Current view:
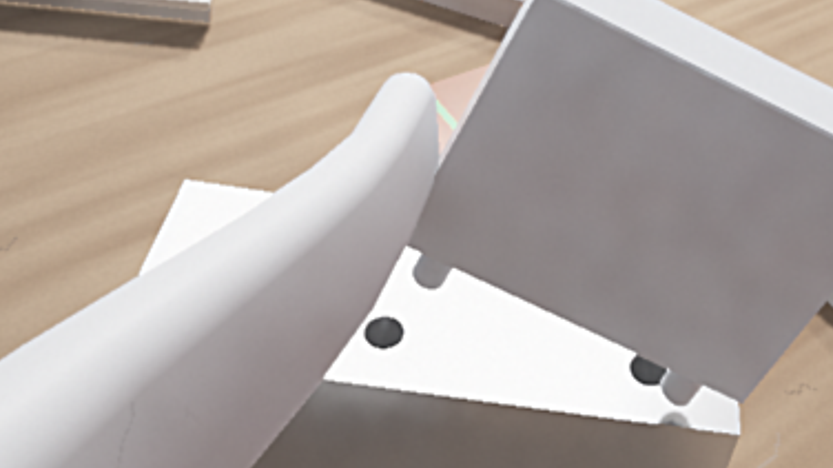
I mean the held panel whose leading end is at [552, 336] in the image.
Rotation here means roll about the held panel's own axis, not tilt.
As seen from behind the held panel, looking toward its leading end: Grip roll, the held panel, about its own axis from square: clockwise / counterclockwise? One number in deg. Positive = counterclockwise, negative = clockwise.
-7
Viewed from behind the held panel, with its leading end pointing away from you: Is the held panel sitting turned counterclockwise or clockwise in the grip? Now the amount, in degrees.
clockwise, 7°
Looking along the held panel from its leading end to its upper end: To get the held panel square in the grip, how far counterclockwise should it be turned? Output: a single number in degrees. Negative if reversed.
-7
